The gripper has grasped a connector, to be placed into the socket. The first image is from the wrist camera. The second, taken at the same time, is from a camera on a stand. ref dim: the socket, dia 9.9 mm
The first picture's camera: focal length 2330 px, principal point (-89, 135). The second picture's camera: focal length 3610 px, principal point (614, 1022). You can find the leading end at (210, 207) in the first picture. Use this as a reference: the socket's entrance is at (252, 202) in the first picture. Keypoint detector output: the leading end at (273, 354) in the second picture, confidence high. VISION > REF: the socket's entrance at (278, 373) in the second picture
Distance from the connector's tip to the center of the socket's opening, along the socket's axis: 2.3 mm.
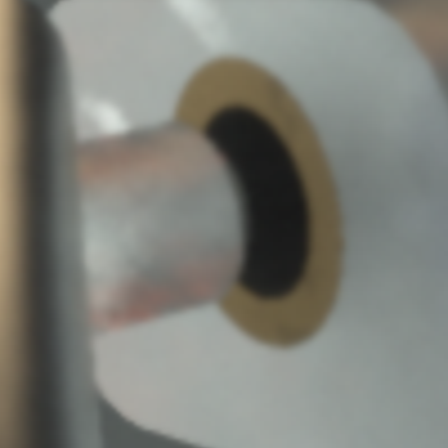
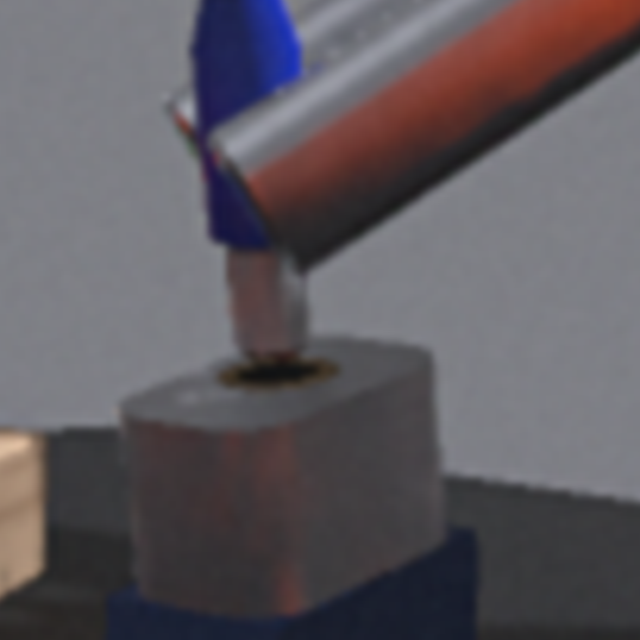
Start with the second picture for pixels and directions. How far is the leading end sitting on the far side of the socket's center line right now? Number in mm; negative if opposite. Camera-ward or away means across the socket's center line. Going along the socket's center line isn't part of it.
0
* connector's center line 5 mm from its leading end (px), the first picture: (123, 229)
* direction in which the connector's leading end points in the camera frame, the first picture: [0.89, -0.20, 0.42]
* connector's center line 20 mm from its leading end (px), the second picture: (257, 181)
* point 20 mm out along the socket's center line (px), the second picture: (261, 201)
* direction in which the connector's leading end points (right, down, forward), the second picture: [0.05, 0.90, 0.43]
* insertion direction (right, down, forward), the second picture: [0.05, 0.90, 0.43]
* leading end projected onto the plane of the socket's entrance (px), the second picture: (275, 373)
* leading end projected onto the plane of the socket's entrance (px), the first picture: (250, 197)
